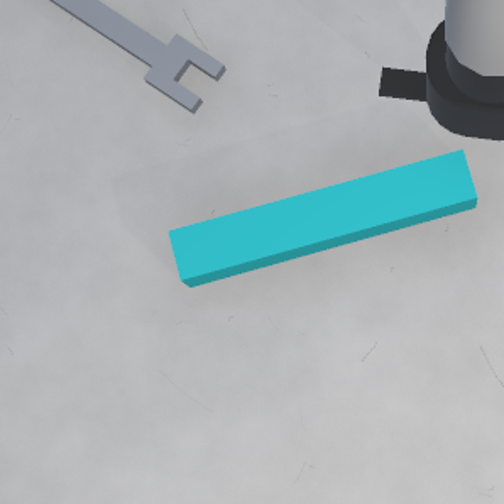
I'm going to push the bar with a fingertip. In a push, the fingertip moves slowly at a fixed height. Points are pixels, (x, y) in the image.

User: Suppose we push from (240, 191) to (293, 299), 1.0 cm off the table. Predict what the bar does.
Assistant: It slides, and turns counterclockwise by about 40° (seen from above).
